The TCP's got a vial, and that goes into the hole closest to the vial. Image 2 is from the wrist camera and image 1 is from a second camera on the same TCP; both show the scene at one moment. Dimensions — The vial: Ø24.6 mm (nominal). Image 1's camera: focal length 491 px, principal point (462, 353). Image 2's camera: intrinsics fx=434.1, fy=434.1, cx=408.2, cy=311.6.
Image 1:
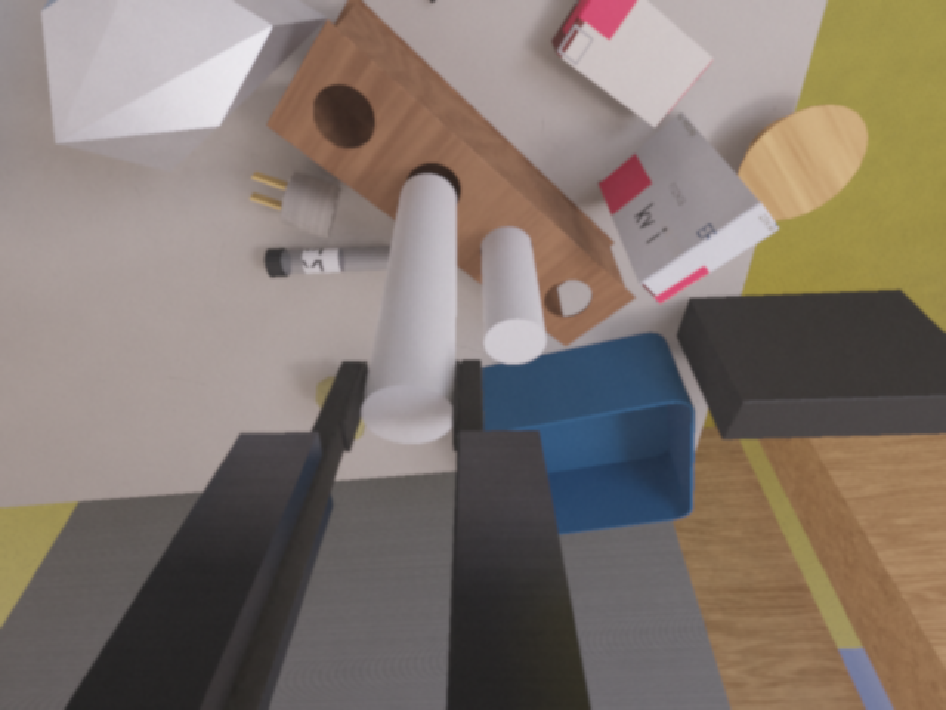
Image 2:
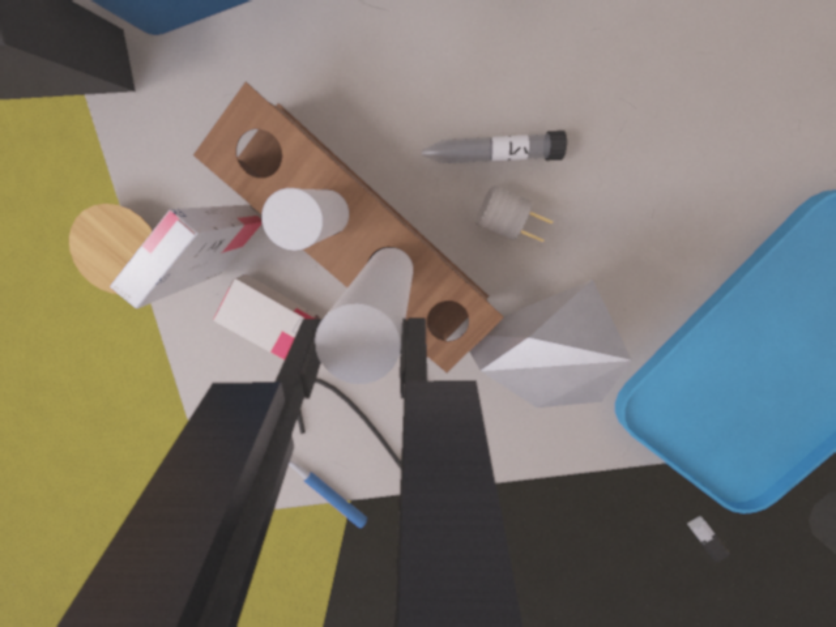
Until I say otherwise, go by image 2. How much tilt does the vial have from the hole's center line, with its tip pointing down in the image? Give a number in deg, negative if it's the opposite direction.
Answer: -1

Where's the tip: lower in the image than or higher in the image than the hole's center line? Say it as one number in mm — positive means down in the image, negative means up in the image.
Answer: -1
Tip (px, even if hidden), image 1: (428, 199)
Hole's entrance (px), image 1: (433, 190)
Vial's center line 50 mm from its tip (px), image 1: (422, 263)
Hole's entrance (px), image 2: (388, 268)
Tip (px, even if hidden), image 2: (390, 269)
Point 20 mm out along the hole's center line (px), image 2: (386, 274)
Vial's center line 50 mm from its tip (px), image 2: (382, 289)
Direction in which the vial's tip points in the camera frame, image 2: [0.04, -0.27, 0.96]
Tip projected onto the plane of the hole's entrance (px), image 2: (391, 267)
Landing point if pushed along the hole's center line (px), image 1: (429, 191)
